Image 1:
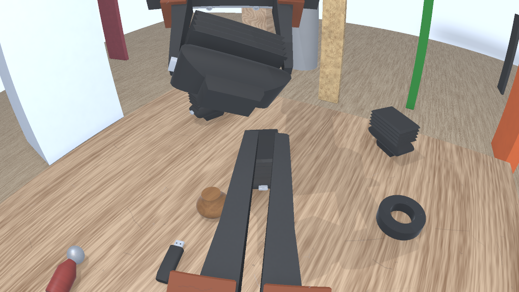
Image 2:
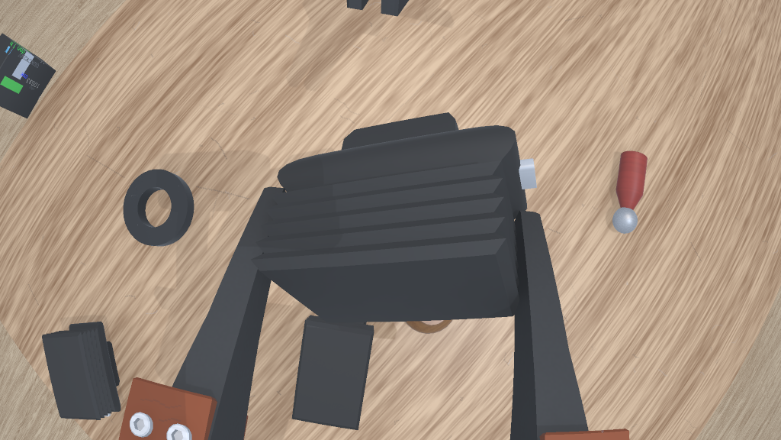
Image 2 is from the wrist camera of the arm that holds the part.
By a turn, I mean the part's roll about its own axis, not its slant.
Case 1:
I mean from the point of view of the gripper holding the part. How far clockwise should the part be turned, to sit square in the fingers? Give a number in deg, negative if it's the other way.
21

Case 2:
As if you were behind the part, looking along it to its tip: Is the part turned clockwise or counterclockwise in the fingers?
counterclockwise

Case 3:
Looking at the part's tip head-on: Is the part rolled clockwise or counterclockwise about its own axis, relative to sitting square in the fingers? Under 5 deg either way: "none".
clockwise

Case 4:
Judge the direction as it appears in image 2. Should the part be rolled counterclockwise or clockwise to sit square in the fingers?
clockwise
